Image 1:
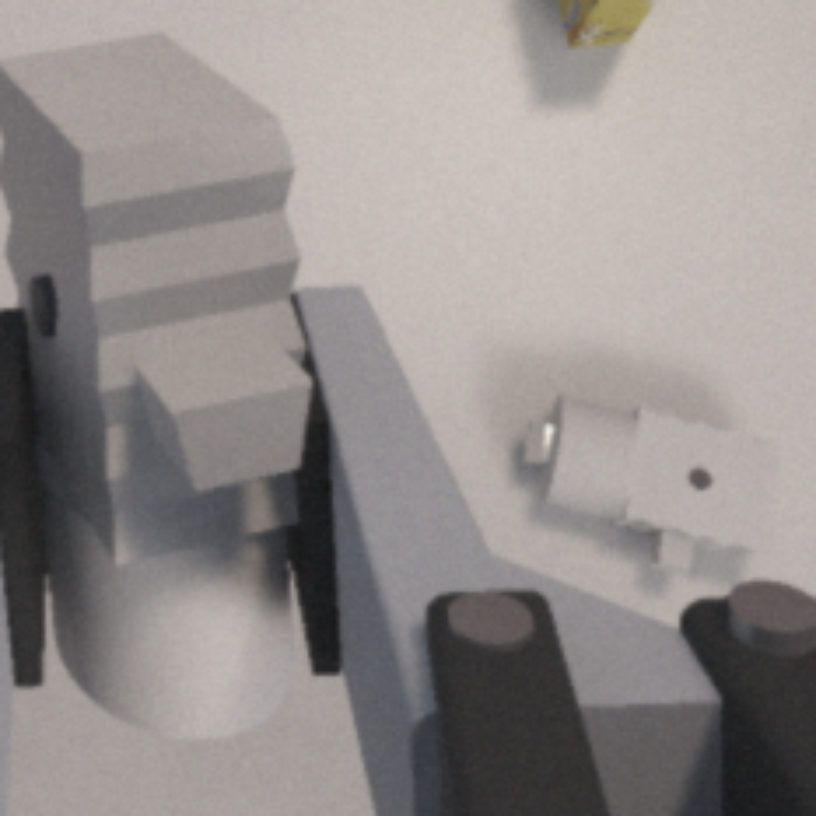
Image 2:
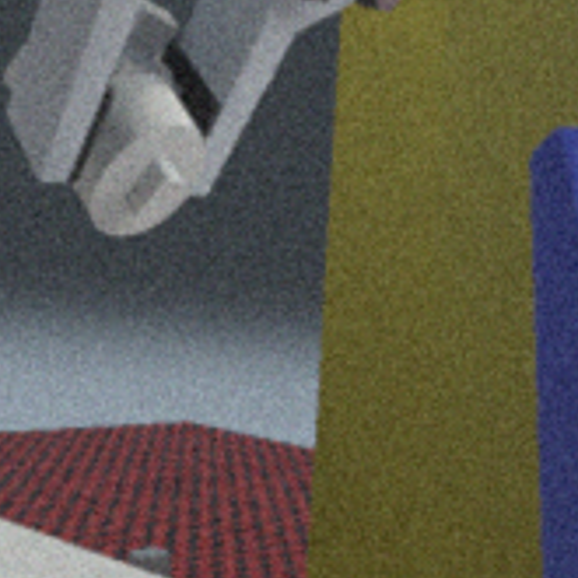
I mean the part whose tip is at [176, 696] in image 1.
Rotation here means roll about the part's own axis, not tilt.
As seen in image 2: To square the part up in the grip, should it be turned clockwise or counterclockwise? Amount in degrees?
counterclockwise, 18 degrees
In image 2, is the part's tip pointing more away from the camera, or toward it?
toward
